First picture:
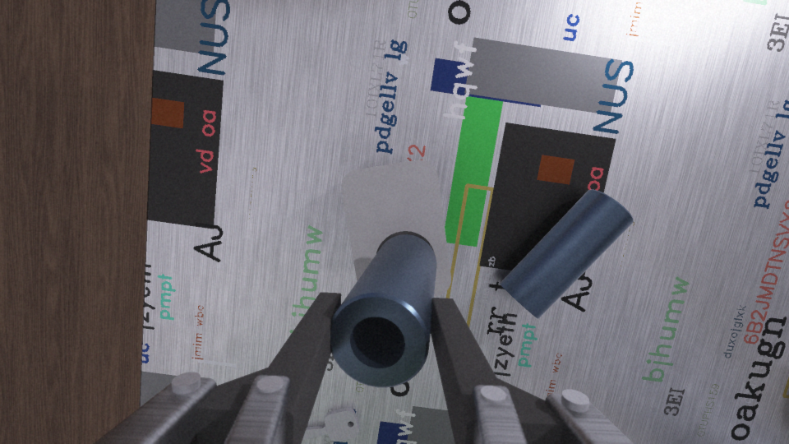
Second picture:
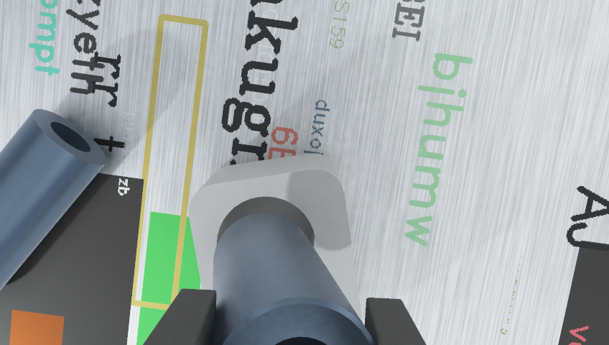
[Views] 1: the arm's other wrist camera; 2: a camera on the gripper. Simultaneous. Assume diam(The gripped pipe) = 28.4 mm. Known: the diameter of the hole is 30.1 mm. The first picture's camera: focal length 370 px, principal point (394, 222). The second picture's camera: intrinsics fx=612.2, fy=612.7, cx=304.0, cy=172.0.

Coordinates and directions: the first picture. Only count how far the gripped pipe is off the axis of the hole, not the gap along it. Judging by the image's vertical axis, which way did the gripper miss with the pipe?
Up
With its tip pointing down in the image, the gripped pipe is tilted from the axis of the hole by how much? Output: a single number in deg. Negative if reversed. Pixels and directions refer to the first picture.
-2
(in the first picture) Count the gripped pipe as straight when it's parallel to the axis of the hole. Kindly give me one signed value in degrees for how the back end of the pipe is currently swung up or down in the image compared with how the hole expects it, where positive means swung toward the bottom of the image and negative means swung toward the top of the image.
+2°
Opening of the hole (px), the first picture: (405, 260)
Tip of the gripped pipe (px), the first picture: (406, 264)
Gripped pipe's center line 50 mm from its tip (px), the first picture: (390, 307)
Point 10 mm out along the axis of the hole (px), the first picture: (406, 266)
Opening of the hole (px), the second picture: (266, 245)
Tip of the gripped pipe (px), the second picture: (263, 261)
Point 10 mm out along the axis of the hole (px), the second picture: (264, 254)
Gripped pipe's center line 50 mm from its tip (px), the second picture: (283, 327)
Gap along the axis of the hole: 12.1 mm
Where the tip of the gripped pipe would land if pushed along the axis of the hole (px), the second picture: (266, 250)
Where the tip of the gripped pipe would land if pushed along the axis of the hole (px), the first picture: (405, 257)
